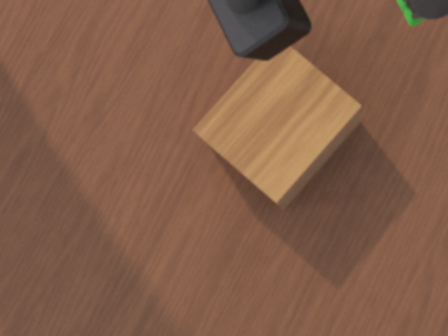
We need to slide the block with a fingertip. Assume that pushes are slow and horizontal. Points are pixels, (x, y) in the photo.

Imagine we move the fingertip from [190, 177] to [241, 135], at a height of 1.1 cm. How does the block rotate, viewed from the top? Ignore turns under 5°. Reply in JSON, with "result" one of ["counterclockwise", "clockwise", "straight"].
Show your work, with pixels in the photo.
In the photo, it goes mostly right.
The center of mass is at [280, 125]. Projected to the push's height, it's at [282, 129].
The push's line passes above the center of mass.
Pushing right, above the center of mass, turns it clockwise.
Answer: {"result": "clockwise"}
